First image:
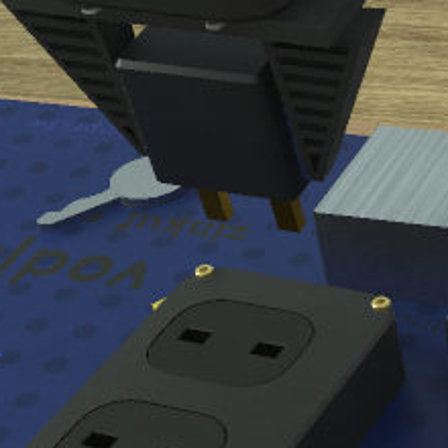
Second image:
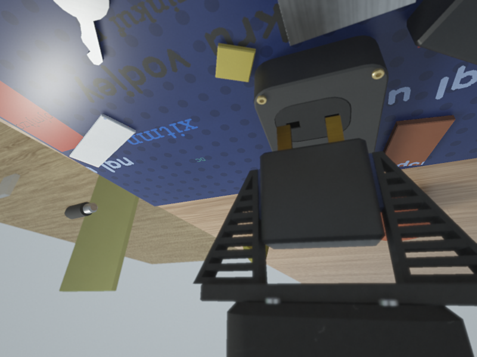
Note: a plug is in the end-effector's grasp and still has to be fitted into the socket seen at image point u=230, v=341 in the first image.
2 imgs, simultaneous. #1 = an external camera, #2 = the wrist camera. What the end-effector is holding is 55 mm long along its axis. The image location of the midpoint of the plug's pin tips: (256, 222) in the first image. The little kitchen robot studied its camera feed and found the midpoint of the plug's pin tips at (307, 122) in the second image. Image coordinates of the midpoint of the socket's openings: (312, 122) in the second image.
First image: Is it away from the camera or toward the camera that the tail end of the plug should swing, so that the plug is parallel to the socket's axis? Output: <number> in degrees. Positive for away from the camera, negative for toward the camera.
+4.8
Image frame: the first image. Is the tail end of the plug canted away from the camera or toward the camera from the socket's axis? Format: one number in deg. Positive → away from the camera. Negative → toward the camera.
-4.8
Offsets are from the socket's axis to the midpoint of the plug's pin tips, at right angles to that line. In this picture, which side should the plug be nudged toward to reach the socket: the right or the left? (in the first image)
It should be nudged toward the left.
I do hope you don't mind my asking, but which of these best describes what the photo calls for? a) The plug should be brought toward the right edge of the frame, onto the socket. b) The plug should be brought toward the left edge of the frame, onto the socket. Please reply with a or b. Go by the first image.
b
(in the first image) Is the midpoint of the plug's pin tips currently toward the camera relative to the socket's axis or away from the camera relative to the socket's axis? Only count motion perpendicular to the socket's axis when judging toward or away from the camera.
away
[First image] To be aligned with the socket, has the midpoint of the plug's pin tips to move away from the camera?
no
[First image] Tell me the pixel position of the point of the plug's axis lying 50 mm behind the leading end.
(206, 66)
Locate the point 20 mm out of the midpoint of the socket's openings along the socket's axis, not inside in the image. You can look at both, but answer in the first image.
(215, 279)
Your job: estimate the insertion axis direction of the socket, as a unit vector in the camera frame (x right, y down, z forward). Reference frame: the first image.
[0.08, 0.79, 0.60]
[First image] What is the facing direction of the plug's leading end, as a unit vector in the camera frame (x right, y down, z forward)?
[0.13, 0.72, 0.68]
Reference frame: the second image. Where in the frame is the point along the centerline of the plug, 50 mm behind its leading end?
(319, 230)
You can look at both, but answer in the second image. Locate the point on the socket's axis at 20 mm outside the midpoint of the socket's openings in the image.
(316, 150)
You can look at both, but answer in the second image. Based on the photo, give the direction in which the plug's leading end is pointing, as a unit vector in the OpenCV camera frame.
[0.01, -0.92, 0.38]
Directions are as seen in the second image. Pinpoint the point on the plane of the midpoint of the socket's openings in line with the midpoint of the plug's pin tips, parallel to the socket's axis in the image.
(303, 90)
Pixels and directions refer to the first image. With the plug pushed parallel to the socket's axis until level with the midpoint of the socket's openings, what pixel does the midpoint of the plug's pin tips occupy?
(271, 287)
